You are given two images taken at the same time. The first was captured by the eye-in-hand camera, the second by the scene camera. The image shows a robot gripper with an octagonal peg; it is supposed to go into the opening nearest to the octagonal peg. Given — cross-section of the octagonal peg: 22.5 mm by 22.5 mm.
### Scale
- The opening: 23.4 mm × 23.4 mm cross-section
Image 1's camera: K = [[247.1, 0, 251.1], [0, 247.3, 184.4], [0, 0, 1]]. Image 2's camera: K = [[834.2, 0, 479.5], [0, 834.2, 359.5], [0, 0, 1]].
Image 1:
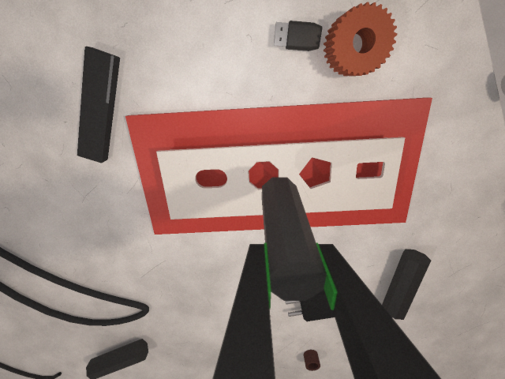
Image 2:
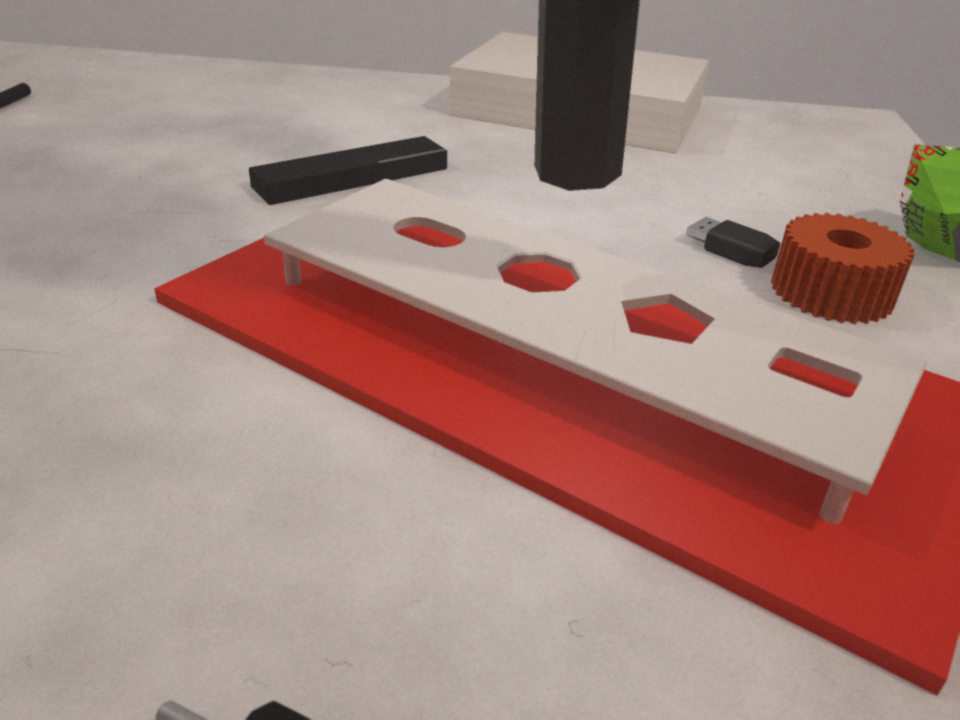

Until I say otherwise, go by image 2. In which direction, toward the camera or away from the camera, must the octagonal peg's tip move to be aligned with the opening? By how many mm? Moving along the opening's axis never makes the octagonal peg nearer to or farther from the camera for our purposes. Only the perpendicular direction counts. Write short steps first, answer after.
Image 2: tip at [577, 170], opening at [538, 271]
Image 1: tip at [278, 192], opening at [263, 176]
Let g be the gap along the axis, d the offset away from image 2's camera, and s the offset to the right in image 2
s ≈ 8.0 mm
In image 2 it looks 28.4 mm out along the axis: 0.88 g + 0.48 d - 0.01 s = 28.4
In image 1 it looks 11.8 mm out along the axis: 0.36 g - 0.86 d - 0.37 s = 11.8
Solving: g = 34.0 mm, d = -2.9 mm
Answer: away, 2.9 mm

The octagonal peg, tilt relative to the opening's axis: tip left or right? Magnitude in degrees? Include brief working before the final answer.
Tip at [577, 170]
30 mm back along its center line: [584, 61]
If it were straight, that would be at [590, 58]
The difference has a component of 5.6 px left
At about 3.97 px/mm, that's 5.6 / 3.97 = 1.4 mm
Its rear end leans asin(1.4 / 30) = 3° that way, so its tip points right
Answer: right, 3 degrees

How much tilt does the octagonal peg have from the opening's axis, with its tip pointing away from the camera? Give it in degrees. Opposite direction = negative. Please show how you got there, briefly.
If it were straight, the octagonal peg would be seen about 68° from end-on
It's seen about 63° from end-on
Its rear end leans 68 - 63 = 5° toward the camera, so its tip points away from the camera
Answer: 5
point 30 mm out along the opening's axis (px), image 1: [265, 191]
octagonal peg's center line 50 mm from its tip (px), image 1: [289, 244]
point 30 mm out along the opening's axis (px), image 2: [547, 177]
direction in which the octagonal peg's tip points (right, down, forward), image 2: [0.02, 0.77, 0.64]
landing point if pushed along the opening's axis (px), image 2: [565, 278]
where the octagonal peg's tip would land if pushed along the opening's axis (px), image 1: [274, 174]
